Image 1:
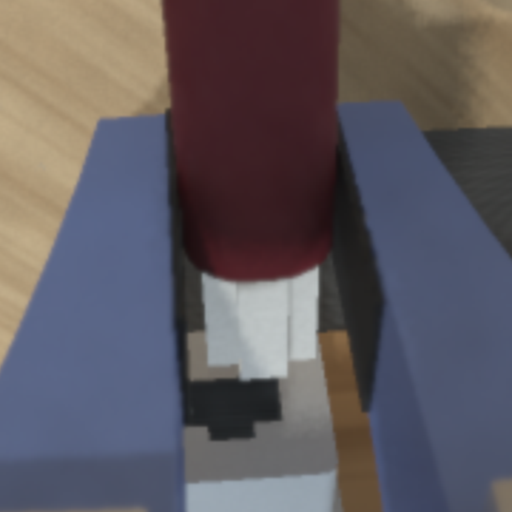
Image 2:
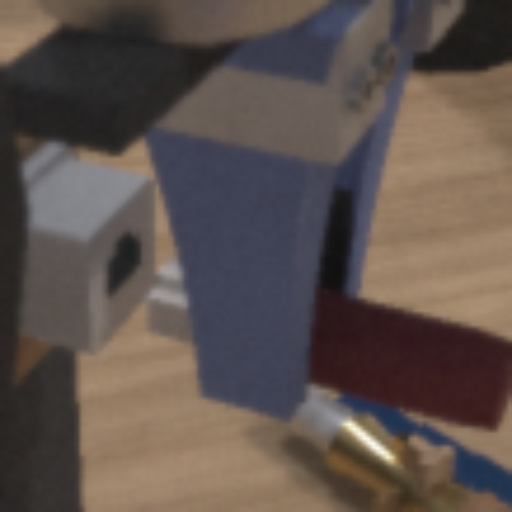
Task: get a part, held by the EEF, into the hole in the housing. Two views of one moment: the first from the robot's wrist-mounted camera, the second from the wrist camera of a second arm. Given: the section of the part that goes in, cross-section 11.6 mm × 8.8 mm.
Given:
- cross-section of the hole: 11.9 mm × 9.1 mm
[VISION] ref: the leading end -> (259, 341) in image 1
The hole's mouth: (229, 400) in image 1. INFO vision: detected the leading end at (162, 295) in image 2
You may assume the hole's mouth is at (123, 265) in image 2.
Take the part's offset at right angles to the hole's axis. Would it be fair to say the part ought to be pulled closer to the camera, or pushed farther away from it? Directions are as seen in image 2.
pushed
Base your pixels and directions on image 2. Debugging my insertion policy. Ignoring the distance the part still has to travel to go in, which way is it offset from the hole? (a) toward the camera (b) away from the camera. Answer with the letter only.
a
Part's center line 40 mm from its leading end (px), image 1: (251, 24)
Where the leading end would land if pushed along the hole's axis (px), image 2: (113, 282)
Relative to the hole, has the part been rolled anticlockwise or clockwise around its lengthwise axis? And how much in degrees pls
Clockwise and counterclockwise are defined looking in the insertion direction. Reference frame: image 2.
0.0 degrees
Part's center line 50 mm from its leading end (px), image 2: (472, 378)
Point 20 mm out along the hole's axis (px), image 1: (224, 278)
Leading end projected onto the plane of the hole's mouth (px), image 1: (259, 390)
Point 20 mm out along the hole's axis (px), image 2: (237, 294)
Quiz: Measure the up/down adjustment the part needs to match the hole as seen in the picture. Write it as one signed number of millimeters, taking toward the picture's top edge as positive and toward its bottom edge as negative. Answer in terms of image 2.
+3.1 mm
